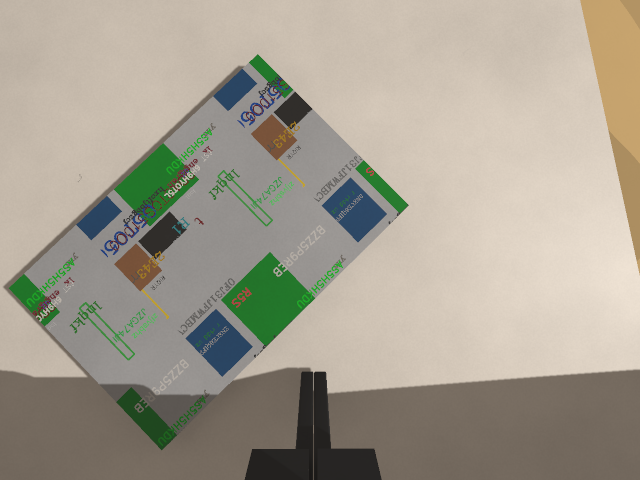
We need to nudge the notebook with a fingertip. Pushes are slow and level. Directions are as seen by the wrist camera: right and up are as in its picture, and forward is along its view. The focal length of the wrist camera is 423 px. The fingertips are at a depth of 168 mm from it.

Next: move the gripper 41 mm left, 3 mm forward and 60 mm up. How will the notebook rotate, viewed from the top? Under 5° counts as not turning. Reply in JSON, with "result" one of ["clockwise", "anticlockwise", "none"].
{"result": "none"}
